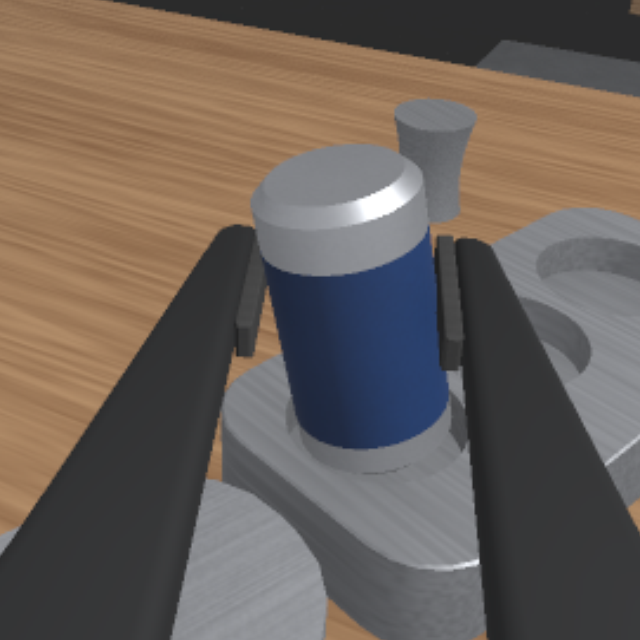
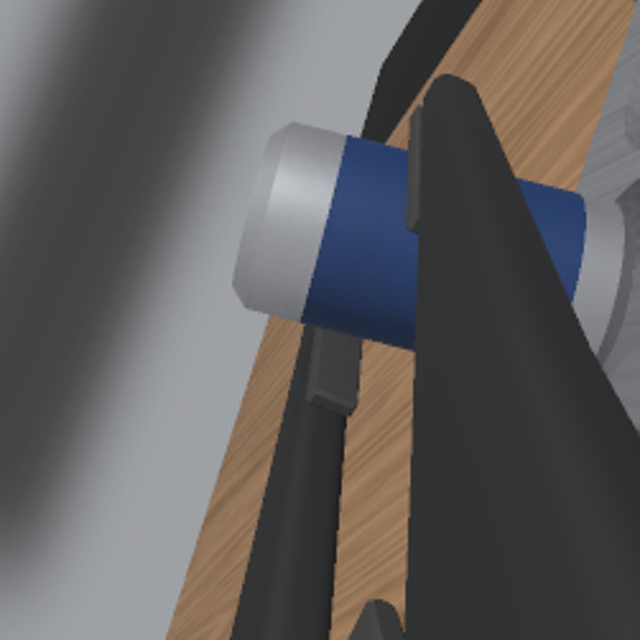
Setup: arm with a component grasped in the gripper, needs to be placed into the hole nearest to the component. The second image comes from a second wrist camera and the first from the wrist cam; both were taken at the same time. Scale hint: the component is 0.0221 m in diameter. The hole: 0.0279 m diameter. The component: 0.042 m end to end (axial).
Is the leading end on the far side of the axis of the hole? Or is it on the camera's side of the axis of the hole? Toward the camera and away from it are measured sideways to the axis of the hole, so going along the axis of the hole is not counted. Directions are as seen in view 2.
Camera's side
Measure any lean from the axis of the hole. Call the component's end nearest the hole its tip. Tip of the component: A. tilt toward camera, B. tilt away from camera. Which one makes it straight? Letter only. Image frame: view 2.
B
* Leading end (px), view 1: (376, 432)
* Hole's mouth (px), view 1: (376, 418)
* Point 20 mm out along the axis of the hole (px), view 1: (386, 309)
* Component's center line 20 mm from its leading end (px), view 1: (357, 318)
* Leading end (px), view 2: (605, 300)
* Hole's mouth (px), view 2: (614, 279)
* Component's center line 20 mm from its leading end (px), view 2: (436, 257)
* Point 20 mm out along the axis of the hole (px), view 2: (464, 213)
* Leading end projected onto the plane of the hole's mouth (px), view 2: (620, 306)
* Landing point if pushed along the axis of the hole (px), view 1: (375, 442)
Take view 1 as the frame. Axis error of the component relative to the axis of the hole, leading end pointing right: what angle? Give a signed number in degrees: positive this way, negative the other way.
11
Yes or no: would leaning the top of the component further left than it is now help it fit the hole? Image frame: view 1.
no
